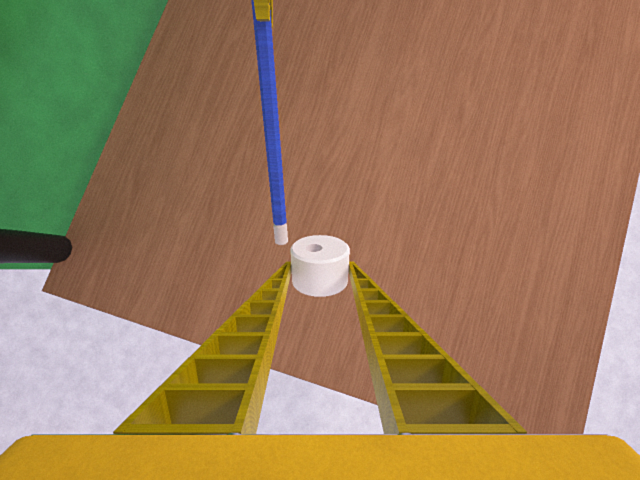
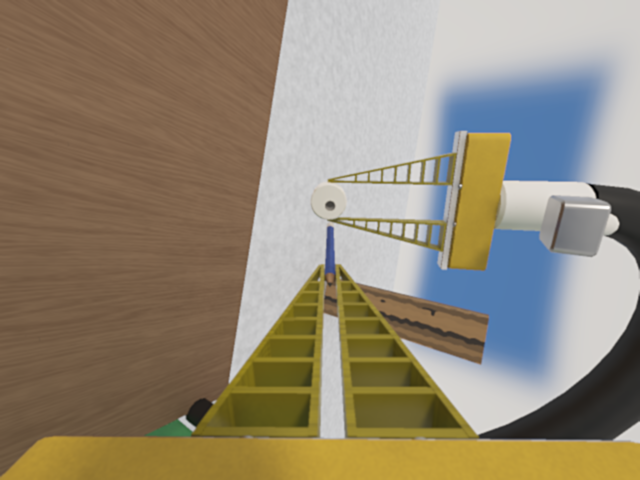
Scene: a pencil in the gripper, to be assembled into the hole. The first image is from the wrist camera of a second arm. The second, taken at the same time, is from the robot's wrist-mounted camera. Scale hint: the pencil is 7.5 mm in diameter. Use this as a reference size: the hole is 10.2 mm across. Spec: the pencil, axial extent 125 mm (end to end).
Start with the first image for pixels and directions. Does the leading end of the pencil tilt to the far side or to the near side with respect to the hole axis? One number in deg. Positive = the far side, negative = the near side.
-1

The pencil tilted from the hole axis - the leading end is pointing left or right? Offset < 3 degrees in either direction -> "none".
none
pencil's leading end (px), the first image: (281, 243)
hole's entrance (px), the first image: (313, 247)
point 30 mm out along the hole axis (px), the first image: (313, 198)
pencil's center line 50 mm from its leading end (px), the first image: (273, 154)
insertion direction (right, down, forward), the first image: [0.00, 0.90, 0.43]
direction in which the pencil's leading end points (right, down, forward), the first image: [0.02, 0.90, 0.43]
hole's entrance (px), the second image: (330, 205)
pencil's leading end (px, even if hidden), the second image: (330, 225)
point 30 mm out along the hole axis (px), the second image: (330, 212)
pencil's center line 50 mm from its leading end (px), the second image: (330, 242)
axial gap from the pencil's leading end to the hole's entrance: 3.3 mm
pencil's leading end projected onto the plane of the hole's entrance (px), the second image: (330, 224)
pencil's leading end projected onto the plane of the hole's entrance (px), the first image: (282, 248)
